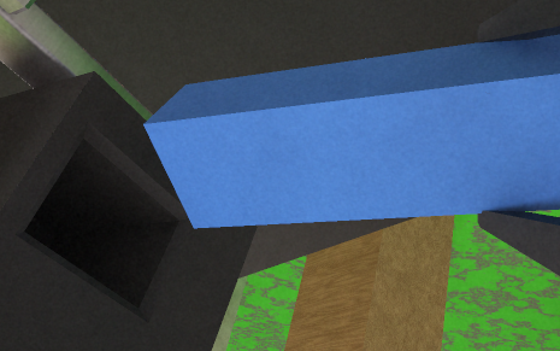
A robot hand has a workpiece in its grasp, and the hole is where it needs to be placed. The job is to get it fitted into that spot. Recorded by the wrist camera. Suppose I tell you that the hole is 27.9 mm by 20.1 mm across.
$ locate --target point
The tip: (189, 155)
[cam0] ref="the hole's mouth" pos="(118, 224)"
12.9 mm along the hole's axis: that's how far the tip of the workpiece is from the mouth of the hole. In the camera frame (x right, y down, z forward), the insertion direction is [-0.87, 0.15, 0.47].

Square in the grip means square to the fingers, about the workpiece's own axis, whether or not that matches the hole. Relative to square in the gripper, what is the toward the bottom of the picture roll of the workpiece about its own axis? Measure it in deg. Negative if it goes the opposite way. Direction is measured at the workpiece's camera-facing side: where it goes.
31
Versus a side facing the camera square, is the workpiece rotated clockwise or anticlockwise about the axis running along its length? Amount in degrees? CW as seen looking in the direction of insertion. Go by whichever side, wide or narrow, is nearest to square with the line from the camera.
Anticlockwise, 30°
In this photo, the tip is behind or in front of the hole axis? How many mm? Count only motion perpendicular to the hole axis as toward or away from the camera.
Behind, 7.0 mm
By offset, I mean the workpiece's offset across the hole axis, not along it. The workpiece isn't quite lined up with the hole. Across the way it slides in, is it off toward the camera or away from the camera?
away
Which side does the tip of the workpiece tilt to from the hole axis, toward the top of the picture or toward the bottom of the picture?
Up
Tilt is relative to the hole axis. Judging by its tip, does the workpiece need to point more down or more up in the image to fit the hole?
down
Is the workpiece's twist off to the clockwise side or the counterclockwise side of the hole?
clockwise
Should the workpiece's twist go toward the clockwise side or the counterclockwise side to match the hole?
counterclockwise
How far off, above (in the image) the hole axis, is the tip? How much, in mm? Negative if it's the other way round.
10.9
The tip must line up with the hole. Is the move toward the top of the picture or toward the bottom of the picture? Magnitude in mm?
Down, 10.9 mm
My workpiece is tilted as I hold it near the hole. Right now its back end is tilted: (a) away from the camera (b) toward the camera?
a
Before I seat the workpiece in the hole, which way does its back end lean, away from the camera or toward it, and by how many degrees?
Away from the camera, by 8 degrees.
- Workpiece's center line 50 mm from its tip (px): (447, 130)
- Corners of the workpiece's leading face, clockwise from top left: (142, 124), (185, 84), (227, 182), (193, 228)
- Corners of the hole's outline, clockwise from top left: (90, 136), (186, 219), (145, 308), (31, 230)
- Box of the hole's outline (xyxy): [31, 136, 186, 308]
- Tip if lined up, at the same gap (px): (168, 218)
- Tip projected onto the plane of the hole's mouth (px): (141, 164)
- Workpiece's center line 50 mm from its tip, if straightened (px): (431, 113)
